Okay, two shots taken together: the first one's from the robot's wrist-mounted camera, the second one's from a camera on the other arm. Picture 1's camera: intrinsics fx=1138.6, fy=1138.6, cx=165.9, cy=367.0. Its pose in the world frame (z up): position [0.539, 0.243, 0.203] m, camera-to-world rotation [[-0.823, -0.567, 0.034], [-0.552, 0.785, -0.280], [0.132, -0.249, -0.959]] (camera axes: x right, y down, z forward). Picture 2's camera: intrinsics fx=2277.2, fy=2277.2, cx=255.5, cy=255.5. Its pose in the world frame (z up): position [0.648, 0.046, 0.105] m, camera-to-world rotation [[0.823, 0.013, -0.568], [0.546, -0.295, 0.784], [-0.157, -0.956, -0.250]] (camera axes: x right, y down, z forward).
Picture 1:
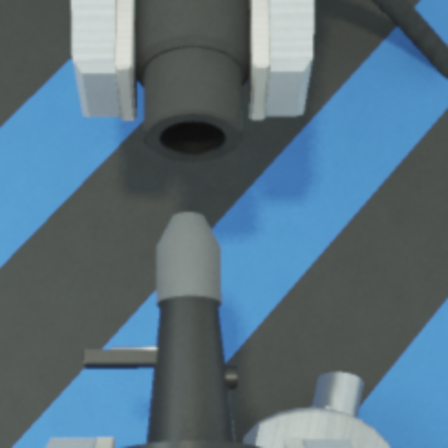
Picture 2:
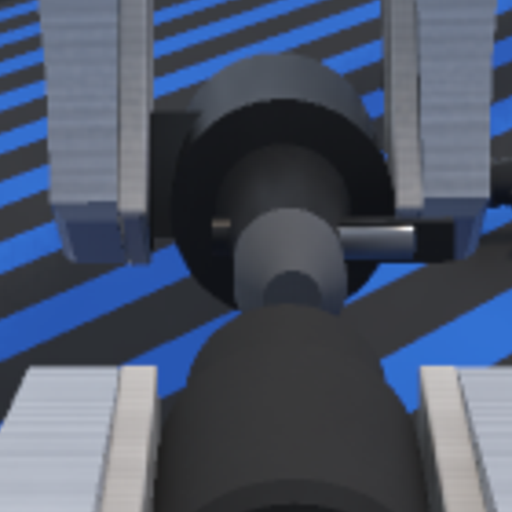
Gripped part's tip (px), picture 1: (188, 218)
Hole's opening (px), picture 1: (192, 138)
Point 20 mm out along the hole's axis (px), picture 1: (192, 267)
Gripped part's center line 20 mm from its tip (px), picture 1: (189, 359)
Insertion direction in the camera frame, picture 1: [0.01, -0.94, 0.33]
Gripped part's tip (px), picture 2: (292, 299)
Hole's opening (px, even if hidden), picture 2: (286, 397)
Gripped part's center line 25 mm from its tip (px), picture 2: (284, 228)
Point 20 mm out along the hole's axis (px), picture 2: (283, 297)
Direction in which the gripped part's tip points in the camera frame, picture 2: [0.01, 0.23, -0.97]
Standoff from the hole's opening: 14 mm
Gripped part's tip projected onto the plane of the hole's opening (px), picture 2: (295, 367)
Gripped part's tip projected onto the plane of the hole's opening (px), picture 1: (188, 130)
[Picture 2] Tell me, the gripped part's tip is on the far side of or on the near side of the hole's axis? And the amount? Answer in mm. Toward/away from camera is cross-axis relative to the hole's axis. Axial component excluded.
2 mm to the near side
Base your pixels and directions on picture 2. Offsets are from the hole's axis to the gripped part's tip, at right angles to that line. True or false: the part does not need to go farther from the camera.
False
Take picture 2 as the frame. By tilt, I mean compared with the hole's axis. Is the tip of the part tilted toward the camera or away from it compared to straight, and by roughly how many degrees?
Toward the camera, 6°
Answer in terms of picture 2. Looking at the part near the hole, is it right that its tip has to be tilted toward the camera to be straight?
No
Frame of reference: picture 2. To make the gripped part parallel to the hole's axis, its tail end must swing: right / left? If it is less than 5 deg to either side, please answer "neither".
neither
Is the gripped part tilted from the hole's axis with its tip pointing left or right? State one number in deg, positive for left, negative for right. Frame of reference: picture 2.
-1
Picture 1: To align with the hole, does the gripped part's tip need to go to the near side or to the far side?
Far side
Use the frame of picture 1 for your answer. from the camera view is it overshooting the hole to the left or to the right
to the left
